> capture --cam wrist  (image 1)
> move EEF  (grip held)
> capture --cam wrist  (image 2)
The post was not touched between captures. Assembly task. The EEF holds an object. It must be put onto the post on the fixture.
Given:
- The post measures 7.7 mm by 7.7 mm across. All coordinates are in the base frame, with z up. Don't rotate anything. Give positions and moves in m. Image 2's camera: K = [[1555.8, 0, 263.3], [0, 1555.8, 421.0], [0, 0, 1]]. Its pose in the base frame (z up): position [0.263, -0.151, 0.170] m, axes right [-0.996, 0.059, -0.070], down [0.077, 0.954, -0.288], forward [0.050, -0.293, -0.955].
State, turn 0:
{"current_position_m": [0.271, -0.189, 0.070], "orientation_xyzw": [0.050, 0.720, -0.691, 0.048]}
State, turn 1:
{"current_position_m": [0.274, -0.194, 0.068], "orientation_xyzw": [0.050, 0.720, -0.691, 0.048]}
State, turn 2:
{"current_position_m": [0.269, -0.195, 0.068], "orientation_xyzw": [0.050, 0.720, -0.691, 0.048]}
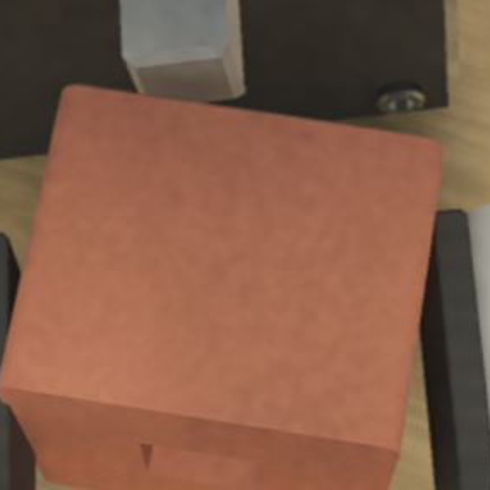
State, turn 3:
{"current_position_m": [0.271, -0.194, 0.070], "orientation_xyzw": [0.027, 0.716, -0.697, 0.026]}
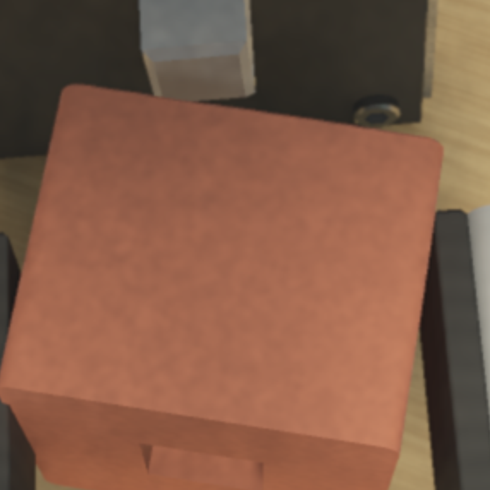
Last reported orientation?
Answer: [0.027, 0.716, -0.697, 0.026]

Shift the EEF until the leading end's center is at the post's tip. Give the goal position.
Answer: [0.275, -0.204, 0.069]

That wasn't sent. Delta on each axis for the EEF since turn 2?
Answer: [0.002, 0.001, 0.002]
